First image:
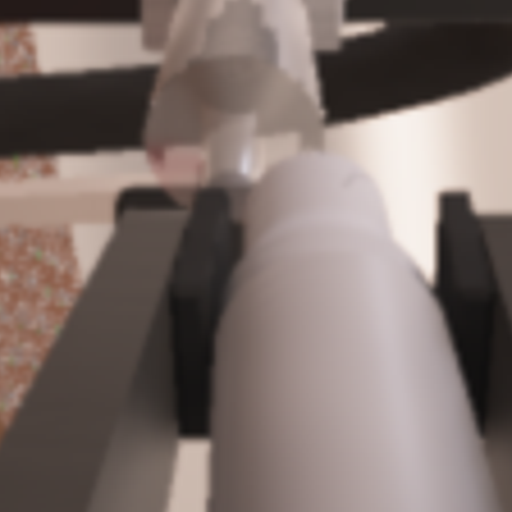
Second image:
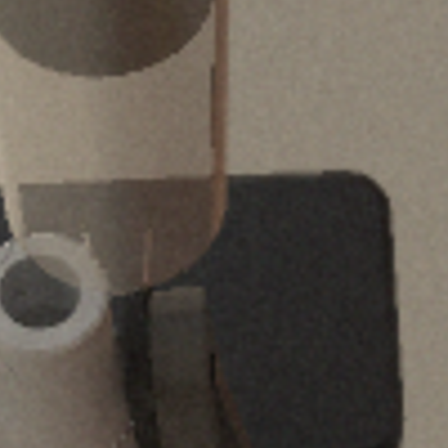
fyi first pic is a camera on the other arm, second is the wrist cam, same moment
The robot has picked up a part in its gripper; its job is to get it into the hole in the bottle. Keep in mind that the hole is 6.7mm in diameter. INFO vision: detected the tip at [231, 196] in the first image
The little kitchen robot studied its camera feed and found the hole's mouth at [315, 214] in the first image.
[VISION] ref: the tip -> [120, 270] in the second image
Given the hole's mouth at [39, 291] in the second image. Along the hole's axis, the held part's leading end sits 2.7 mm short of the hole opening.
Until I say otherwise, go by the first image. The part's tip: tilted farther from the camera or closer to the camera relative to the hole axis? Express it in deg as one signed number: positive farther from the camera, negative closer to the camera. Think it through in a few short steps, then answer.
Tip at [231, 196]
50 mm back along its center line: [240, 25]
If it were straight, that would be at [240, 25]
The difference has a component of 0.0 px closer to the camera
At about 7.8 px/mm, that's 0.0 / 7.8 = 0.0 mm
Its rear end leans asin(0.0 / 50) = 0° that way
Final answer: 0
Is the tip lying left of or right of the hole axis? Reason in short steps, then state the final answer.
Tip at [231, 196], hole at [315, 214]
Gap along the axis ≈ 2.7 mm
Pushed straight in, it lands at [231, 210]
Its miss has a component of 84.2 px left
Scale that way ≈ 12.75 px/mm
Offset = 84.2 / 12.75 = 6.6 mm
Final answer: left
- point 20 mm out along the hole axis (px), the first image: [305, 123]
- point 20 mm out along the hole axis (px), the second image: [20, 162]
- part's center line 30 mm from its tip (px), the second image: [104, 56]
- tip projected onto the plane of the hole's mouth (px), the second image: [122, 285]
